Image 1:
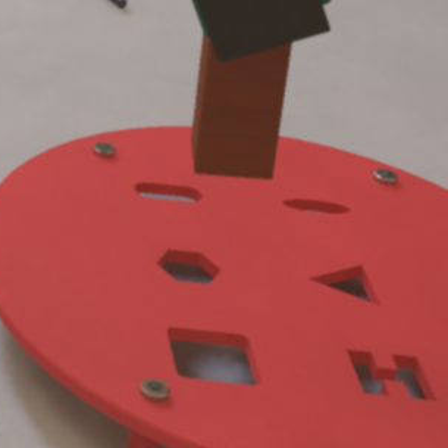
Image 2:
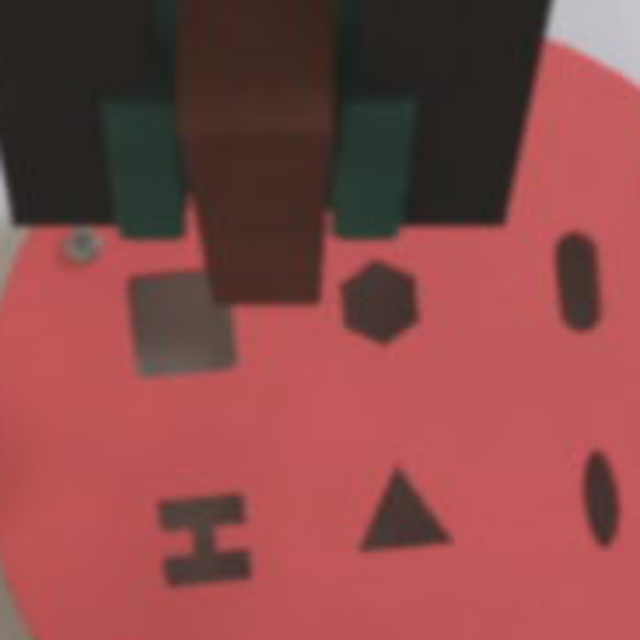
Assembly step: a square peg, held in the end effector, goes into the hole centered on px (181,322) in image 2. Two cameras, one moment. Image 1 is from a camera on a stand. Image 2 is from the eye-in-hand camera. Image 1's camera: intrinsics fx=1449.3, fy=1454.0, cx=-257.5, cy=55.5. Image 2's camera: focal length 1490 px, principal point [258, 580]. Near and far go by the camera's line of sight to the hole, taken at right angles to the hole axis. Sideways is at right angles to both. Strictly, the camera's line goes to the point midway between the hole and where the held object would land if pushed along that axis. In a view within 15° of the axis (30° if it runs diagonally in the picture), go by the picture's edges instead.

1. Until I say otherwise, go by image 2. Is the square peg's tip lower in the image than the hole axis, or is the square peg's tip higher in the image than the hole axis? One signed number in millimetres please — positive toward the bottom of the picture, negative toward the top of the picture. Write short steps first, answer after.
Tip at [266, 251], hole at [181, 322]
Gap along the axis ≈ 32.9 mm
Pushed straight in, it lands at [264, 305]
Its miss has a component of 17.2 px toward the top of the picture
Scale that way ≈ 7.3 px/mm
Offset = 17.2 / 7.3 = 2.4 mm
So: -2.4

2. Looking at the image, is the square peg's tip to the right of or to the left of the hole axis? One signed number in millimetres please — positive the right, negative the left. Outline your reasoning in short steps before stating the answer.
Tip at [266, 251], hole at [181, 322]
Gap along the axis ≈ 32.9 mm
Pushed straight in, it lands at [264, 305]
Its miss has a component of 82.6 px to the right
Scale that way ≈ 7.3 px/mm
Offset = 82.6 / 7.3 = 11.3 mm
So: 11.3

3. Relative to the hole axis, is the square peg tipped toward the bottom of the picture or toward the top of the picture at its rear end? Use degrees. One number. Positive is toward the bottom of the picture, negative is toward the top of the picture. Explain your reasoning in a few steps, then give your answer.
Tip at [266, 251]
50 mm back along its center line: [255, 65]
If it were straight, that would be at [270, 113]
The difference has a component of 49.0 px toward the top of the picture
At about 12.27 px/mm, that's 49.0 / 12.27 = 4.0 mm
Its rear end leans asin(4.0 / 50) = 5° that way, so its tip points toward the bottom of the picture
So: -5

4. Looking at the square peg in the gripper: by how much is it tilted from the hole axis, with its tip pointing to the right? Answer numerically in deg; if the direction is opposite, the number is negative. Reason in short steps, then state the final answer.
Tip at [266, 251]
50 mm back along its center line: [255, 65]
If it were straight, that would be at [270, 113]
The difference has a component of 14.9 px to the left
At about 12.28 px/mm, that's 14.9 / 12.28 = 1.2 mm
Its rear end leans asin(1.2 / 50) = 1° that way, so its tip points to the right
So: 1

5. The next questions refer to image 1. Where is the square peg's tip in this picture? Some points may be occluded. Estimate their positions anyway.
[230, 157]

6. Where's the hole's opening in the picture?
[213, 355]

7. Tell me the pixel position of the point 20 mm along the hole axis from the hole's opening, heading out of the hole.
[235, 259]

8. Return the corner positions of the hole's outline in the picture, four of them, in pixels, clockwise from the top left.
[165, 326], [247, 334], [263, 386], [177, 376]

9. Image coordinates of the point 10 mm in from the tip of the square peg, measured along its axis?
[237, 106]

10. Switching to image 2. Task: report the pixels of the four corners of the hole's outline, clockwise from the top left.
[124, 276], [228, 265], [238, 369], [134, 380]

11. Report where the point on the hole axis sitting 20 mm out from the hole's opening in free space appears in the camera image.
[173, 294]

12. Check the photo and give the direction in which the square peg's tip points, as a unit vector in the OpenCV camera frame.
[0.02, 0.08, 1.00]

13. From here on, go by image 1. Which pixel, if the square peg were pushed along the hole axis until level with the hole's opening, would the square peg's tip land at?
[195, 315]

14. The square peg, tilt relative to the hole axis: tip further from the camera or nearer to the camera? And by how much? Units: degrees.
2 deg further

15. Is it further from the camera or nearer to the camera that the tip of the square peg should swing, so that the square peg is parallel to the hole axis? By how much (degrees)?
2 deg nearer

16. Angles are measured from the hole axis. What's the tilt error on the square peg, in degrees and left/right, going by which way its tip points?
4° right
